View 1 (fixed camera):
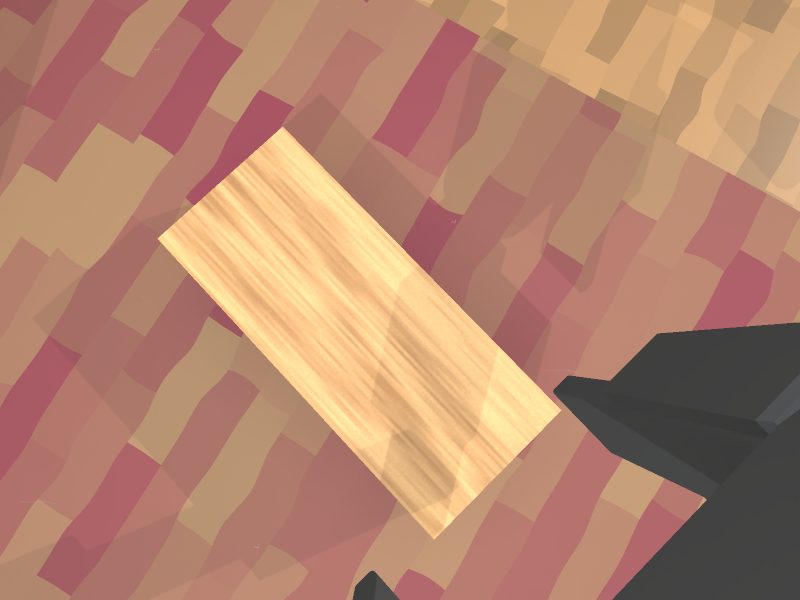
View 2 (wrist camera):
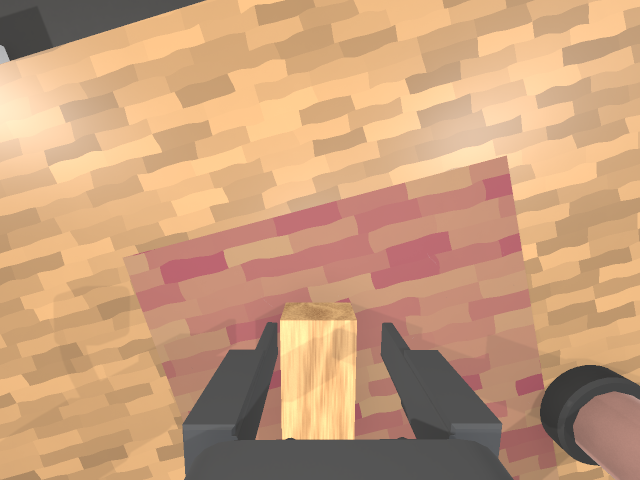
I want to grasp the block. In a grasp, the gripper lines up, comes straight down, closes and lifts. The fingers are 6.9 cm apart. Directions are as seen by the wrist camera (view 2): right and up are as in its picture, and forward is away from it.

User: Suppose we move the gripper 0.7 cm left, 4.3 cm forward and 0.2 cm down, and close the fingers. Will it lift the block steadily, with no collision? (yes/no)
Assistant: yes
